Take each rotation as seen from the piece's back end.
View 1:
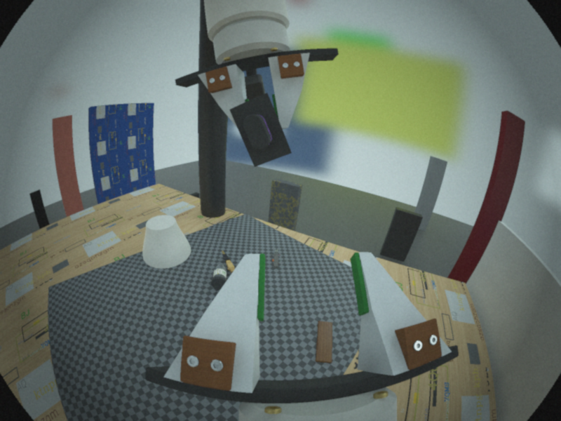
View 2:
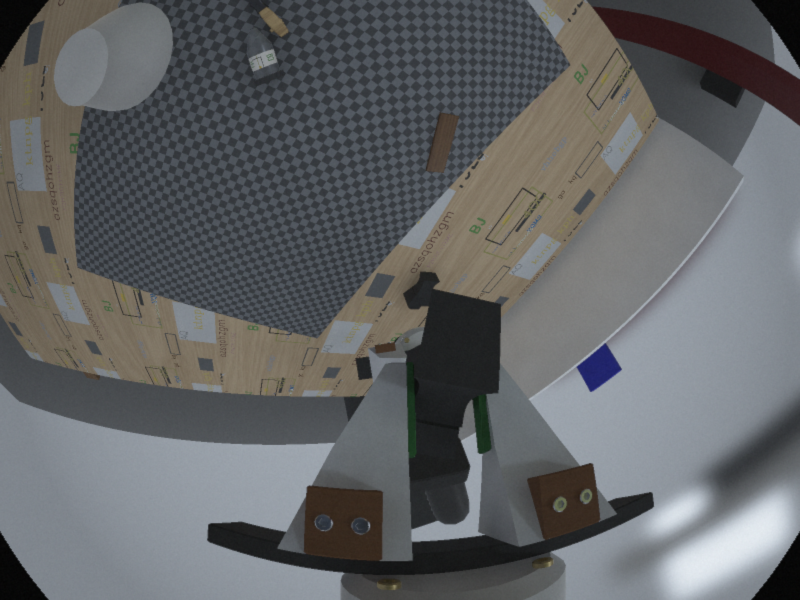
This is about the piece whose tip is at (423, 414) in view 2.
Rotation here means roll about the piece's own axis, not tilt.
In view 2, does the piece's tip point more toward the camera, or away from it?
Away
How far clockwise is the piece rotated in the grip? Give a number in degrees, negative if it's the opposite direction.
13
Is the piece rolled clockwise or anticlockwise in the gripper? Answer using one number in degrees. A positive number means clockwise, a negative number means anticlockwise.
13
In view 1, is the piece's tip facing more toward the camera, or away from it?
Toward
